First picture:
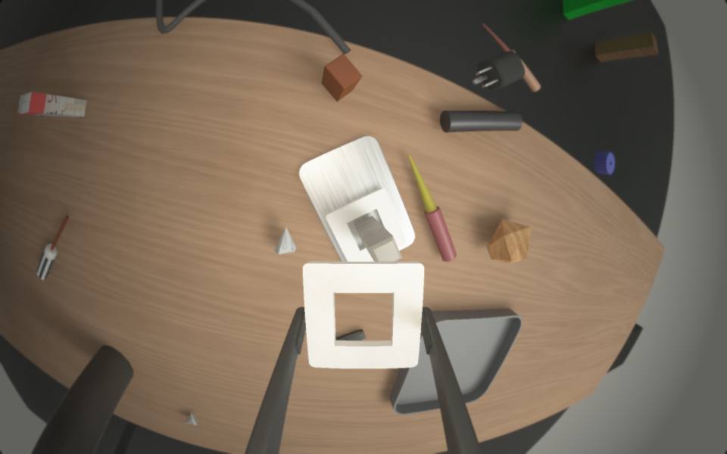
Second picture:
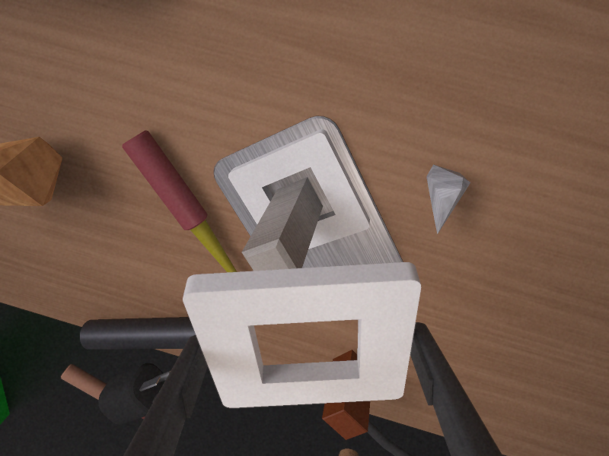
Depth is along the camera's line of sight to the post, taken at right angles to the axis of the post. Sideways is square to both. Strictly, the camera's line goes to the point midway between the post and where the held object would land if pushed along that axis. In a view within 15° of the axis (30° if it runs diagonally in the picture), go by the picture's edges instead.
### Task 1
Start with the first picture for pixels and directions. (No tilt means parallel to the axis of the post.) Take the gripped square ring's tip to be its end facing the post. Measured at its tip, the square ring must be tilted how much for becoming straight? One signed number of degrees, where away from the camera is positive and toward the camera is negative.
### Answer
-15.4°
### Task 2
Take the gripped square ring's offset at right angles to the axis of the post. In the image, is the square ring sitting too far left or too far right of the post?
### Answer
Left
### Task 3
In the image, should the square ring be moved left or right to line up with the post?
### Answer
Right
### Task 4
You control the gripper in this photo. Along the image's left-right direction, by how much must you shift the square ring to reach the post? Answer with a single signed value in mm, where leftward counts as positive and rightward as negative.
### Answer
-27 mm
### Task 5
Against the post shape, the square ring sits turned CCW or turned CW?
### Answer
CW
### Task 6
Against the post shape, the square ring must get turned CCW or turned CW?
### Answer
CCW
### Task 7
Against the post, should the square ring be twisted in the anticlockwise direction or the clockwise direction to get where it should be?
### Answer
anticlockwise
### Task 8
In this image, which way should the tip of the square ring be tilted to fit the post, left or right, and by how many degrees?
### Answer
Left, 4.8 degrees
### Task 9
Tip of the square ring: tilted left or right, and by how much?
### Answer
Right by 4.8°
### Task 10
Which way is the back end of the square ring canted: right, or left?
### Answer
It's canted left.
